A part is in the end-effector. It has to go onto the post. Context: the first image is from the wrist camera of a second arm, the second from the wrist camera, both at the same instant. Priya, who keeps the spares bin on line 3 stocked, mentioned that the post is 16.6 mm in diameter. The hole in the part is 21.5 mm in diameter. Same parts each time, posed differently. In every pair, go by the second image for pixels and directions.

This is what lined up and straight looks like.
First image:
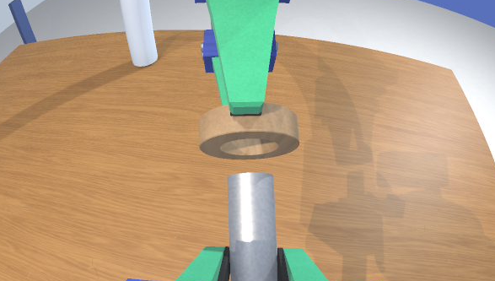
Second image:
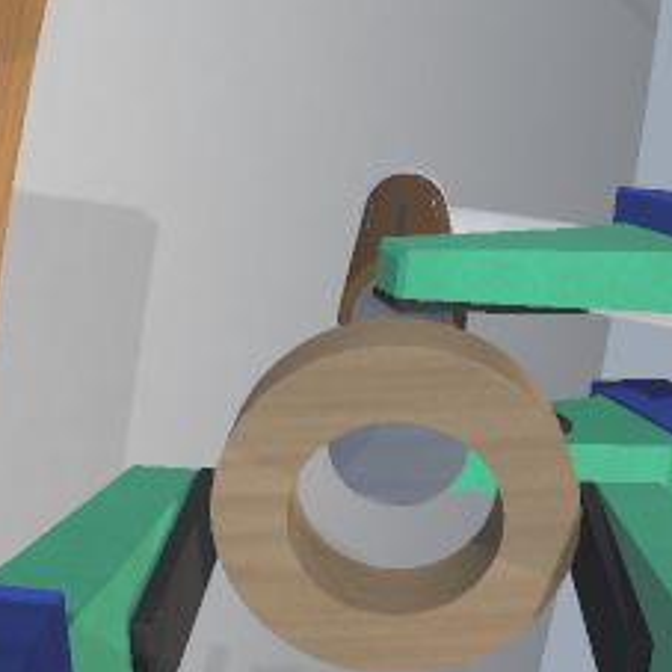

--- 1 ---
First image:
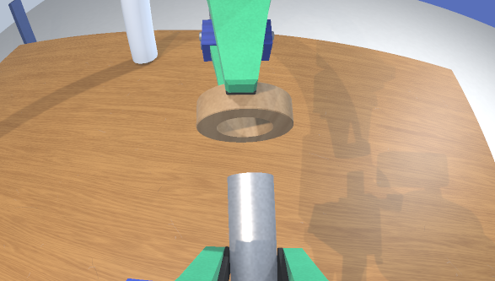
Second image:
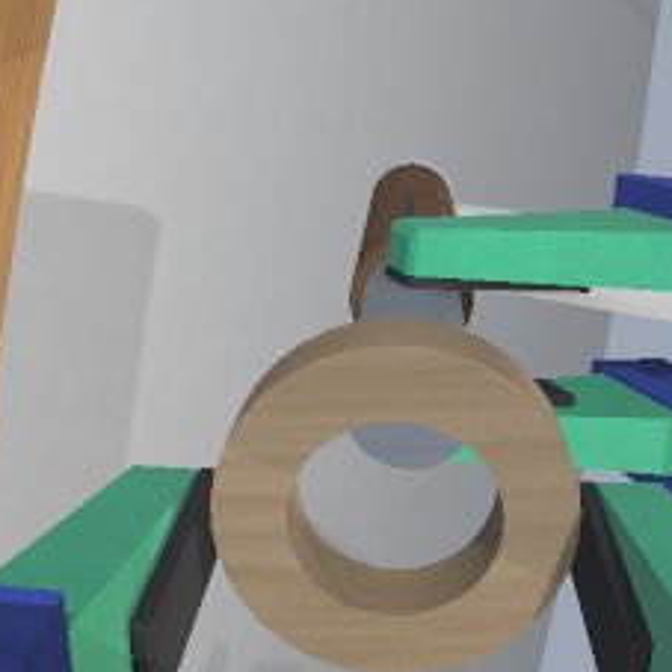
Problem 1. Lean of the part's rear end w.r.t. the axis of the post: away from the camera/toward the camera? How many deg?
0°
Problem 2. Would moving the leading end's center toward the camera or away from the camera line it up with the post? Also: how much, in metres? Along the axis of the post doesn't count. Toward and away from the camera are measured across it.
0.0013 m toward
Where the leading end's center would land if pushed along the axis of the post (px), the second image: x=399, y=417
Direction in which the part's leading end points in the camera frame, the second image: [0.03, -0.22, 0.97]

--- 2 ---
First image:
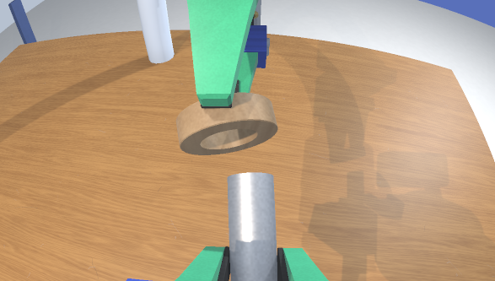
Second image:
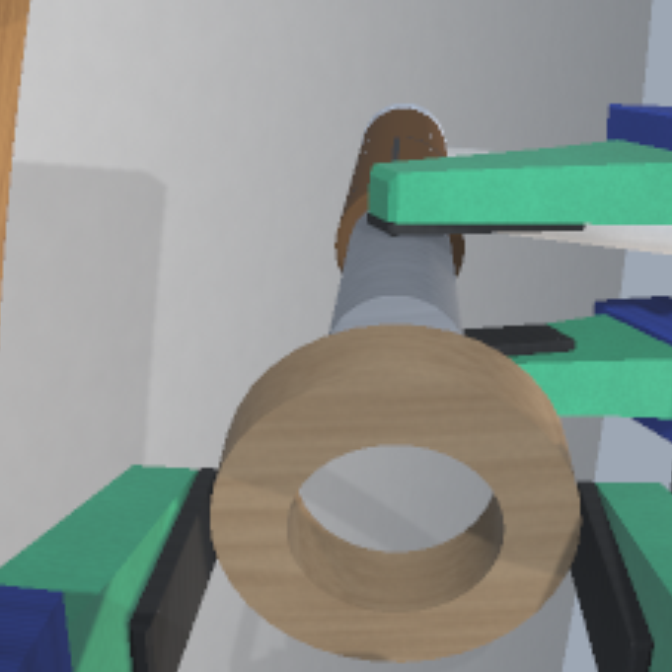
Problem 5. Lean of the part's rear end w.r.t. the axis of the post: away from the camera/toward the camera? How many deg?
9° away
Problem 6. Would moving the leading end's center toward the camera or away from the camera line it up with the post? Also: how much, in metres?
0.0073 m toward
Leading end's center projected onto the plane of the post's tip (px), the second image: x=397, y=421
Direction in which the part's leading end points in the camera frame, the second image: [0.01, -0.42, 0.91]

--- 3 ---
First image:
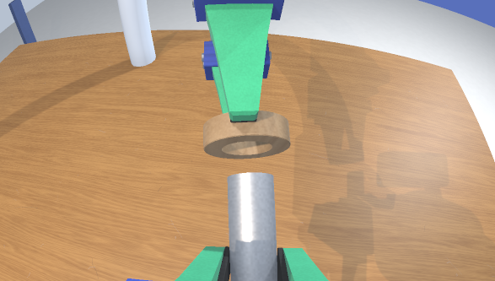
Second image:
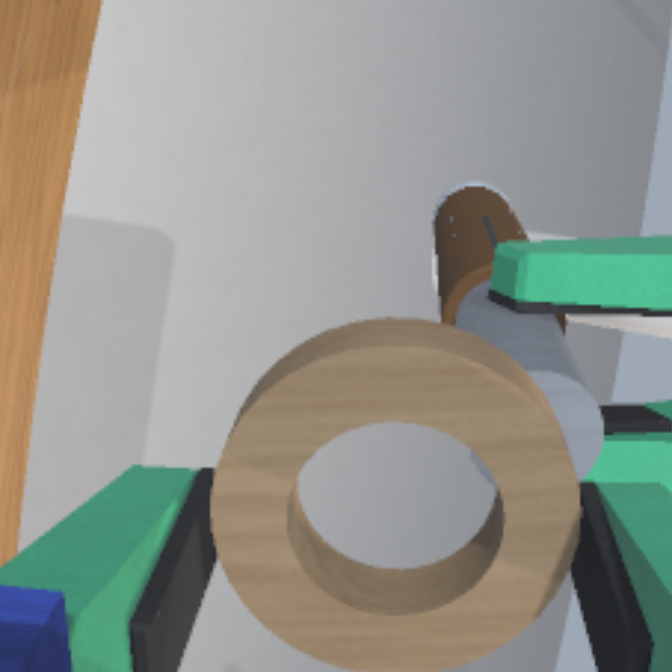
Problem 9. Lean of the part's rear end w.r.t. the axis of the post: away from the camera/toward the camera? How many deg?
1° away
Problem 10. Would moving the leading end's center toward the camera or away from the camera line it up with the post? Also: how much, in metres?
0.0027 m away
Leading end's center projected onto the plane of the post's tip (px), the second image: x=399, y=431
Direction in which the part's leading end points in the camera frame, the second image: [0.02, -0.23, 0.97]
